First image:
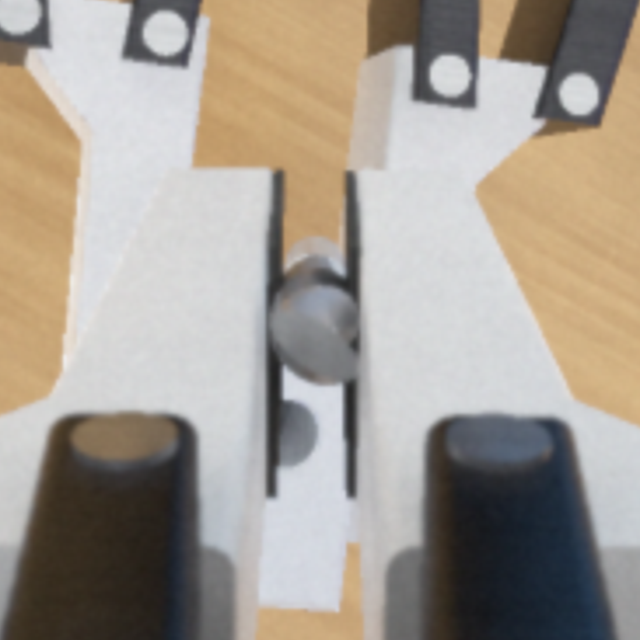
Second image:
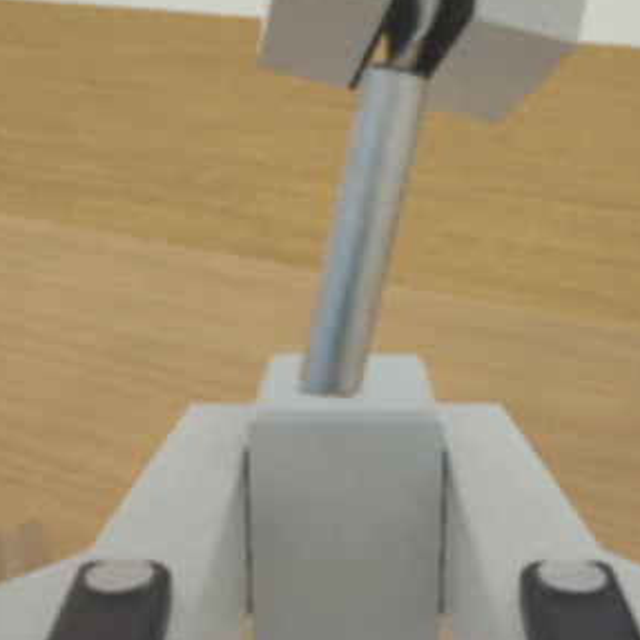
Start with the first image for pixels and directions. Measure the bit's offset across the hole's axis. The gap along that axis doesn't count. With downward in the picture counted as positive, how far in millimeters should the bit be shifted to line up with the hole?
+17.3 mm
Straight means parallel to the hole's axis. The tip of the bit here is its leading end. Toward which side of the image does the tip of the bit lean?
Right
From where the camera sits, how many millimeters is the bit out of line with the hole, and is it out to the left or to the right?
1.9 mm, to the right
